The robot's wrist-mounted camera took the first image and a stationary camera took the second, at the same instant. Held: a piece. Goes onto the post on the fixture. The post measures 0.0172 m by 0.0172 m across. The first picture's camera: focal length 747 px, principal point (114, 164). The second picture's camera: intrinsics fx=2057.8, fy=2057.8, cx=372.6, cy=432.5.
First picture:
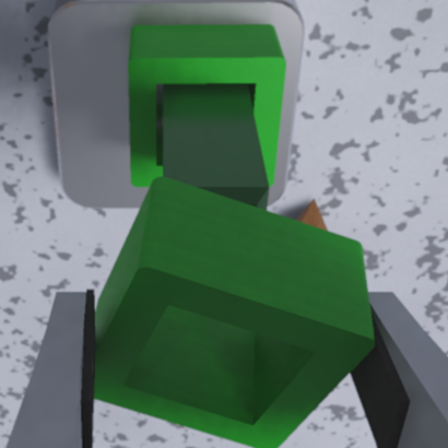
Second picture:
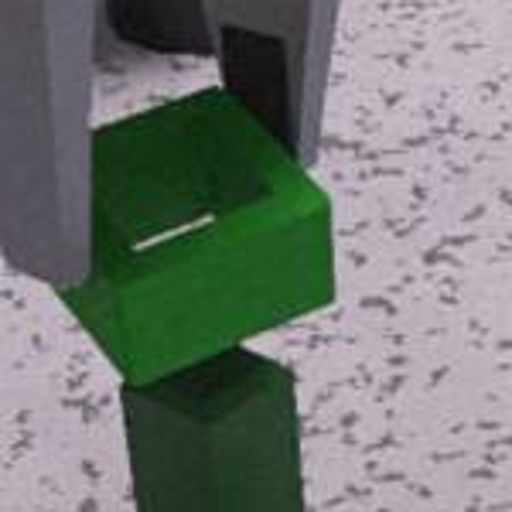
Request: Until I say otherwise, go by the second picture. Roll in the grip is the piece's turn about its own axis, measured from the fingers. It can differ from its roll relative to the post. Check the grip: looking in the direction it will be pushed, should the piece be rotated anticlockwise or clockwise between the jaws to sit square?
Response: It should be rotated anticlockwise between the jaws.

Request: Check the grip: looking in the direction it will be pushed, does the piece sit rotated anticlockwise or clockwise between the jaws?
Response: It sits rotated clockwise between the jaws.

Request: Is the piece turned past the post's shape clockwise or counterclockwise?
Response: clockwise

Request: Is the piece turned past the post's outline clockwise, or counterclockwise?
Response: clockwise

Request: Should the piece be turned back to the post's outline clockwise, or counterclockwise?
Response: counterclockwise

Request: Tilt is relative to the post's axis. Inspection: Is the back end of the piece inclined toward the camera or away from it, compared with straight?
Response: The back end is inclined 9° toward the camera.

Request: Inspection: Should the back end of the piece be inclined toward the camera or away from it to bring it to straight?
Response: The back end should be inclined 9° away from the camera.

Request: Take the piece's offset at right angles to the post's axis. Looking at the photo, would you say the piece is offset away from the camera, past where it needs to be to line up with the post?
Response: Yes

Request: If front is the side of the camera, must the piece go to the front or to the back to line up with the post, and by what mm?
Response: To the front, 1.8 mm.

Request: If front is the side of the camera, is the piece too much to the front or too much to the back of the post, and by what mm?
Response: Too much to the back, 1.8 mm.

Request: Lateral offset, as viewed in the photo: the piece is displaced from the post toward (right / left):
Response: Left

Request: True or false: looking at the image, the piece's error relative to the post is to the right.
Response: False
